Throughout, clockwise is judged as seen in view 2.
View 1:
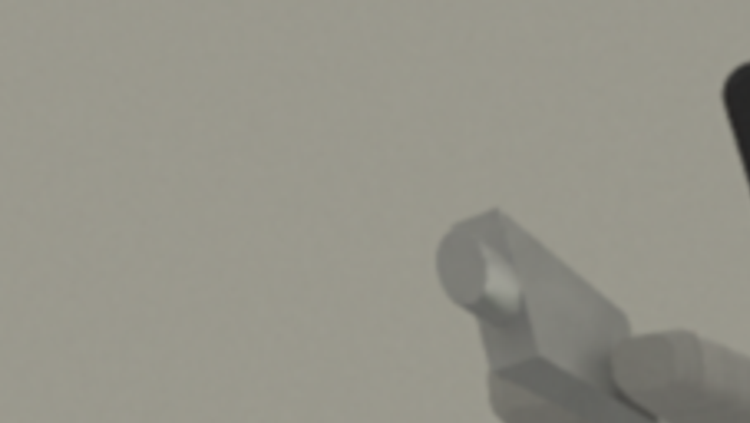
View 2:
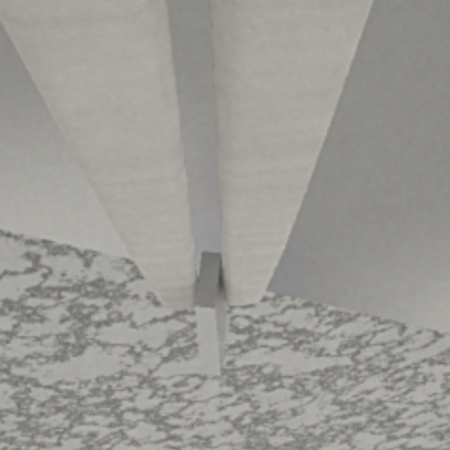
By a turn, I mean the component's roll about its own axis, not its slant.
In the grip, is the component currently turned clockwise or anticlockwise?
clockwise
